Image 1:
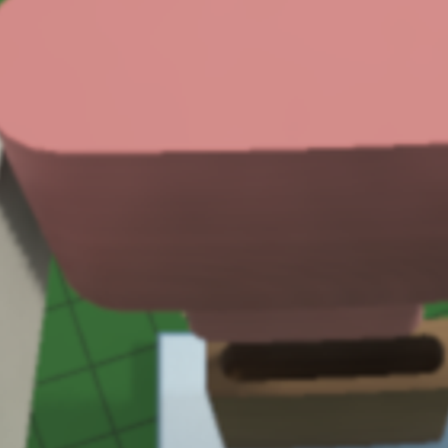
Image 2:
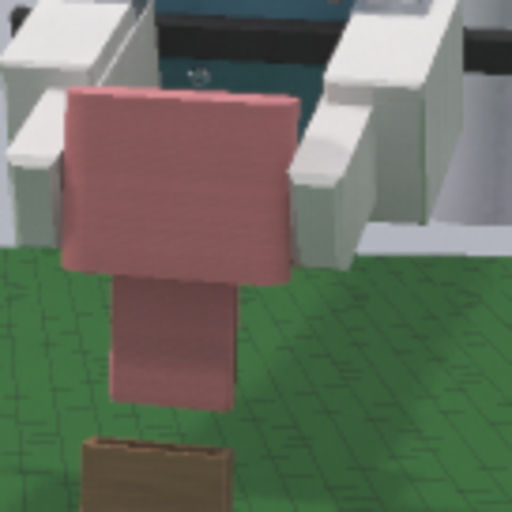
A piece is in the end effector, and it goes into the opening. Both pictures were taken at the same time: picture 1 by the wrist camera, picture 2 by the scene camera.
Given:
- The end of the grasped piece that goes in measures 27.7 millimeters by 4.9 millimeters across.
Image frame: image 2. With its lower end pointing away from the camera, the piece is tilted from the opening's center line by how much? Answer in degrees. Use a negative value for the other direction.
0
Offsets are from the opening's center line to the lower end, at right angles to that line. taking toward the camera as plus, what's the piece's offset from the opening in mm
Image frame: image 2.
+2.6 mm
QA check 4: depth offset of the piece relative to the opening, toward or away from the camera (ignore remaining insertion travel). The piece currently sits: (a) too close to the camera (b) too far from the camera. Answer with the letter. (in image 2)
a
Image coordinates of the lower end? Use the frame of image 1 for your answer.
(305, 322)
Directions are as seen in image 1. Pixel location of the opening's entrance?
(332, 358)
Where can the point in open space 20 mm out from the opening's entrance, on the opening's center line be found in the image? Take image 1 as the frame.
(333, 309)
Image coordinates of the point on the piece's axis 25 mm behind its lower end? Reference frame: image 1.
(301, 249)
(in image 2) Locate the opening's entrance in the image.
(158, 446)
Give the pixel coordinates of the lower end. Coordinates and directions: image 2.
(171, 404)
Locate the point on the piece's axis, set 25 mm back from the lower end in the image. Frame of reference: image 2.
(175, 289)
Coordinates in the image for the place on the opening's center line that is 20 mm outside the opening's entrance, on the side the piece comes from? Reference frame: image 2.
(160, 356)
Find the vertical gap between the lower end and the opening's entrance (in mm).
10.0
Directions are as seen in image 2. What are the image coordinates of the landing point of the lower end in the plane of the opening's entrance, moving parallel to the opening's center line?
(170, 449)
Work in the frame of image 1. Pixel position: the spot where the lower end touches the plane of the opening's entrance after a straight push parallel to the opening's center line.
(306, 346)
